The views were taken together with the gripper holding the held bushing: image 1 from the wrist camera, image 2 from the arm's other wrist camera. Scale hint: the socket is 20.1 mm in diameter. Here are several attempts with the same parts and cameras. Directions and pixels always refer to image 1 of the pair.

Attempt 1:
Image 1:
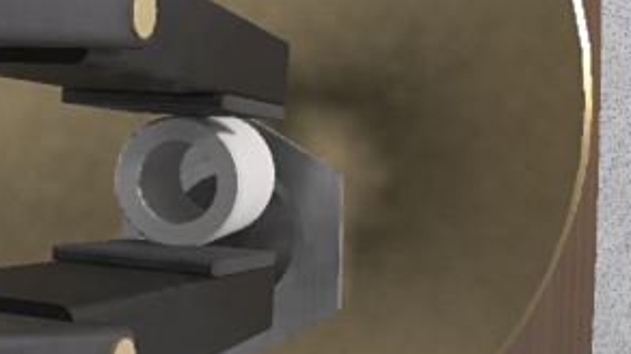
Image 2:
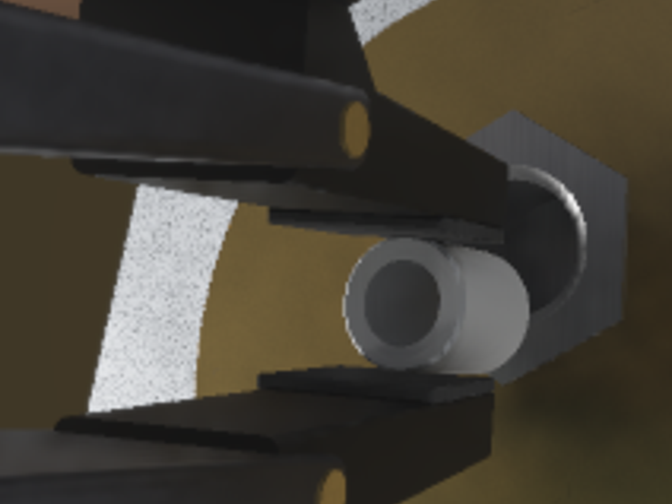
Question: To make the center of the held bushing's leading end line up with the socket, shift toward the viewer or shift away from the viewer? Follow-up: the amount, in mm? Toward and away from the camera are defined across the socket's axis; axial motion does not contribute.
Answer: 2.8 mm away

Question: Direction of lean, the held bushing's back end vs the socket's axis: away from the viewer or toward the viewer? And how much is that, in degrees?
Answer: 4° toward

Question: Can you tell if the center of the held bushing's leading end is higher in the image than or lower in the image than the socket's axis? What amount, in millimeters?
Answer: 9.5 mm higher

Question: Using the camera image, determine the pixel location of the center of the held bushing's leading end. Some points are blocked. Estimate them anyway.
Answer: (215, 174)

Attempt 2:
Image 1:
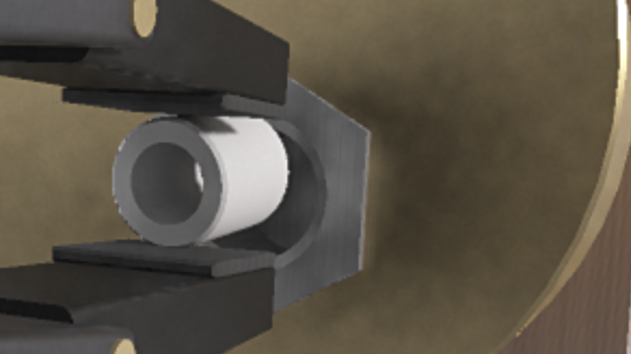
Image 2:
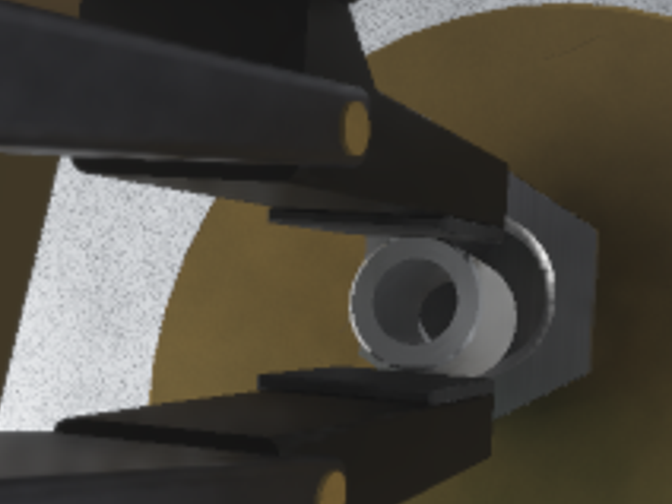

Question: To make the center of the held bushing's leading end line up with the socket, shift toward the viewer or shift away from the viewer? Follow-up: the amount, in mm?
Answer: 0.2 mm away

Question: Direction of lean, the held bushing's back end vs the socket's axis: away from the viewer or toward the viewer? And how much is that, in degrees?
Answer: 5° away

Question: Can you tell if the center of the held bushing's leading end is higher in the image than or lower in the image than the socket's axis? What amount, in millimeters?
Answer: 3.5 mm higher

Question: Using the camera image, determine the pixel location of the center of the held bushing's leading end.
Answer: (233, 168)

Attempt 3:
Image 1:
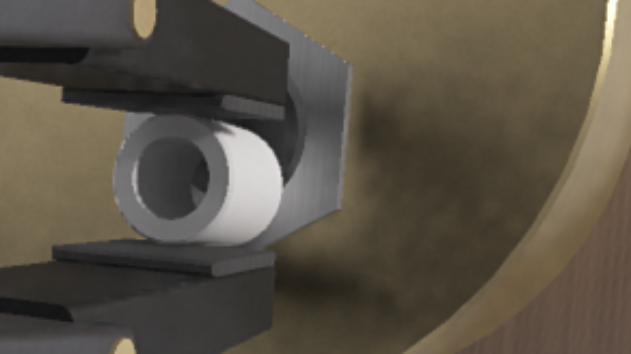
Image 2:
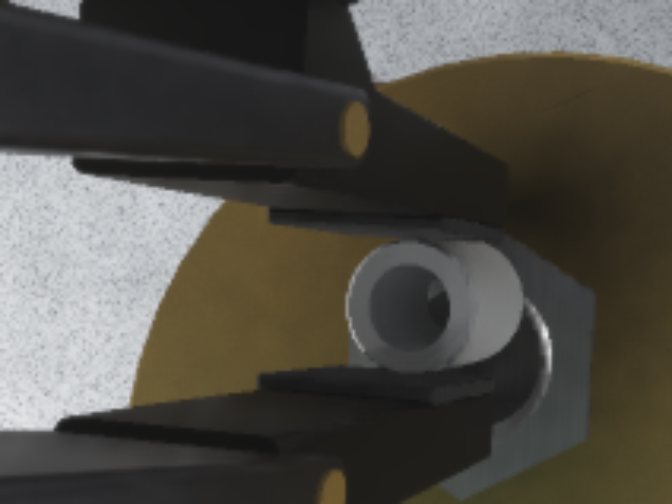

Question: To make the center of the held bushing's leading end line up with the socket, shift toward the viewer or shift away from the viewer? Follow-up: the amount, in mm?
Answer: 1.7 mm away

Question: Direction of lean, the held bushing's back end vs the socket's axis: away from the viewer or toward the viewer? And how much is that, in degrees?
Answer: 4° toward

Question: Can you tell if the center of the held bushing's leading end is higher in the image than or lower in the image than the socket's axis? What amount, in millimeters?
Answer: 7.9 mm lower

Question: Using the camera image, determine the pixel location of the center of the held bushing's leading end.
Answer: (225, 186)

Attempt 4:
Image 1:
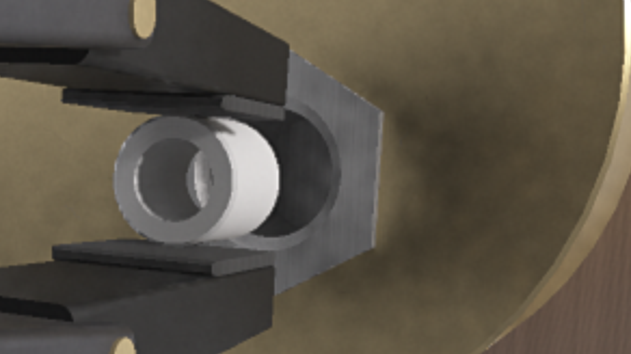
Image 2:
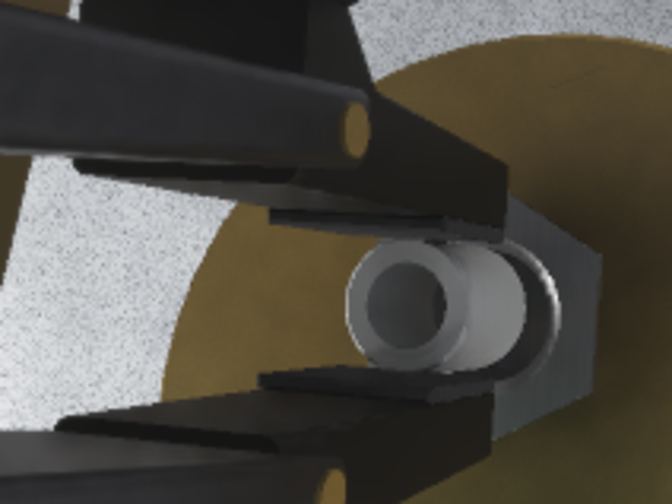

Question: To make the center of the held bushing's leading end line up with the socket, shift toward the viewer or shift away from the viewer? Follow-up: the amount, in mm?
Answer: 1.8 mm toward

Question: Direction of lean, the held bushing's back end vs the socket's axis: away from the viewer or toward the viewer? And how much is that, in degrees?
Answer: 5° toward

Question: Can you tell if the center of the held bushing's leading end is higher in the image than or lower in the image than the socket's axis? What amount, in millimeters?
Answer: 1.3 mm lower

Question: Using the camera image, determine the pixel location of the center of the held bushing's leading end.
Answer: (221, 179)

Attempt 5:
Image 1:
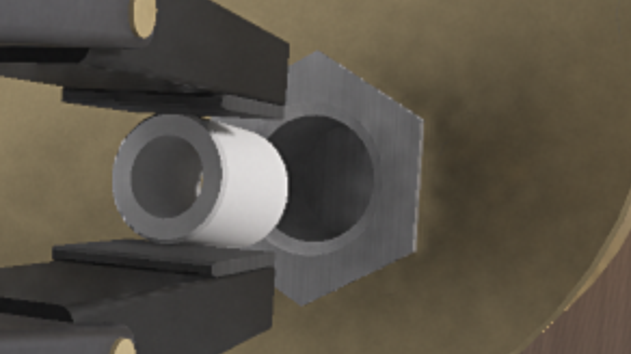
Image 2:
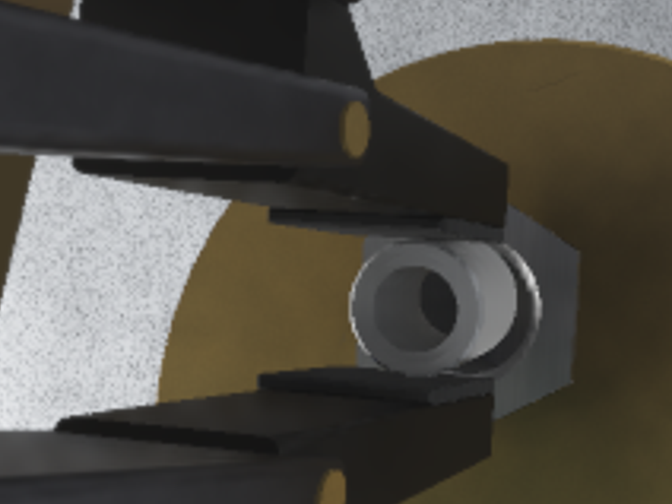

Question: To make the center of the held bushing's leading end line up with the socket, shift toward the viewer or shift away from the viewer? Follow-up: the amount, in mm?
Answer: 4.9 mm toward

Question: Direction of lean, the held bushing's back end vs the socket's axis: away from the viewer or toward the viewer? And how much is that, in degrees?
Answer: 3° away

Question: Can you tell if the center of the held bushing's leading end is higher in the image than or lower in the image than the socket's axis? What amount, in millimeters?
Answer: 1.7 mm lower

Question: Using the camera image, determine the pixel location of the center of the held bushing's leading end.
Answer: (232, 188)
